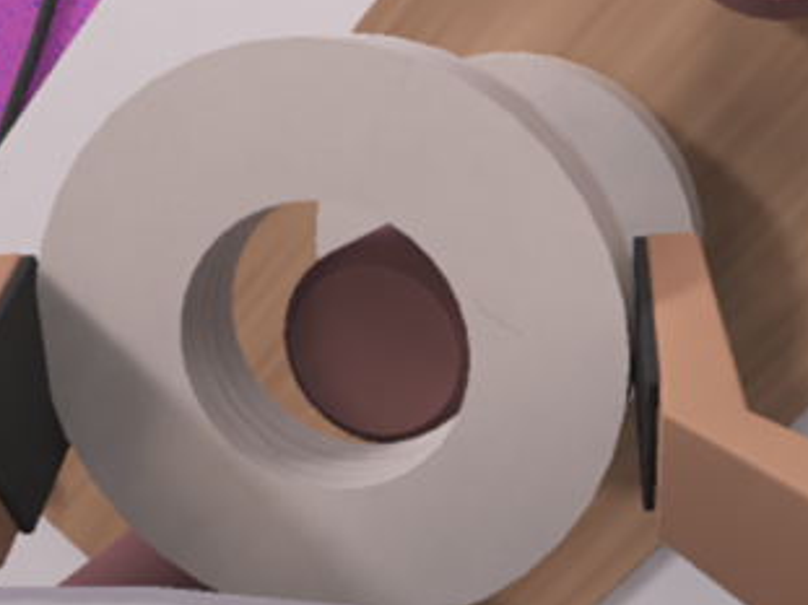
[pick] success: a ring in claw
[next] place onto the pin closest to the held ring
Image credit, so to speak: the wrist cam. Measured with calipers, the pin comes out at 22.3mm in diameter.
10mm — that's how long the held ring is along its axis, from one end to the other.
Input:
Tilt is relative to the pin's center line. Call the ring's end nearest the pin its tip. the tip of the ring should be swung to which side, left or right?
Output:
right
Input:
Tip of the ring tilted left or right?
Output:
Left
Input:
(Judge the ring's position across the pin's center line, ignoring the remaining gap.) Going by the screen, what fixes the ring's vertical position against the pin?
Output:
Bring it lower
